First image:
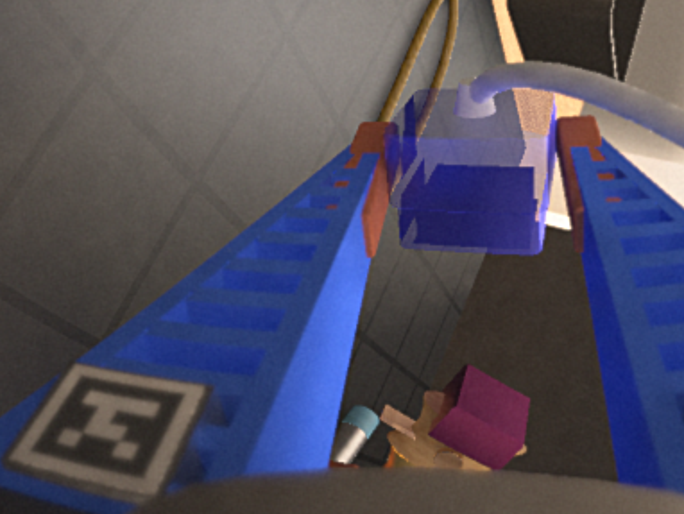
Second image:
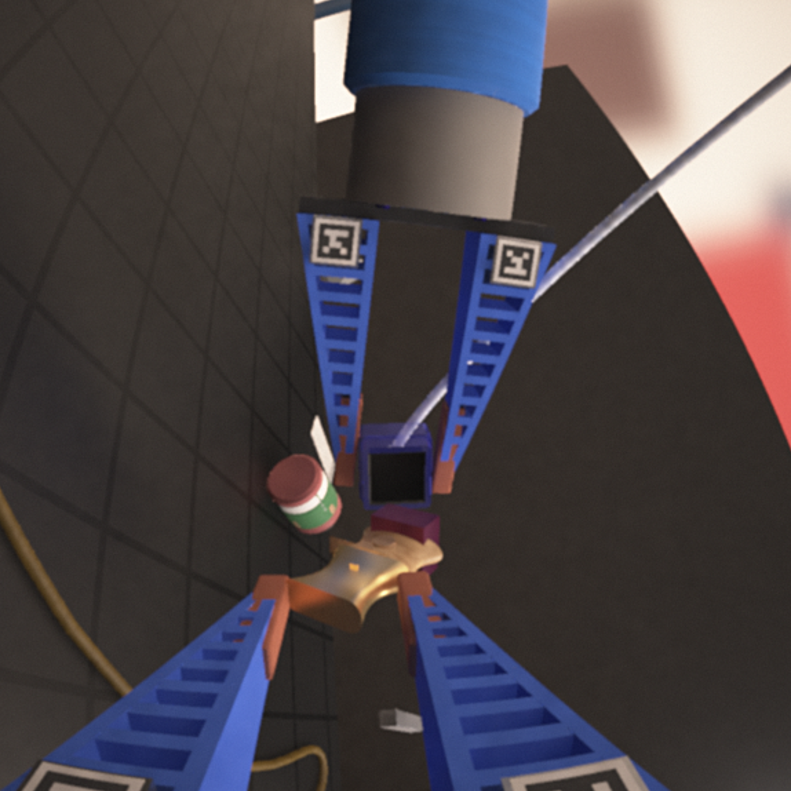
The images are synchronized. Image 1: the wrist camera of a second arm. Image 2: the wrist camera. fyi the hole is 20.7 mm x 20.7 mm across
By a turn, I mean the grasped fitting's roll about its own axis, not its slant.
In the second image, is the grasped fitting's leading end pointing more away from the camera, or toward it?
away

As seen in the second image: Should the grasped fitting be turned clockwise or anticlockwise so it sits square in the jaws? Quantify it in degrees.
anticlockwise, 1.3°

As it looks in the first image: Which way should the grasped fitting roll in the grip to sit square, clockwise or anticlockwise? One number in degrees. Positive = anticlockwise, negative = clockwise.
-1.3
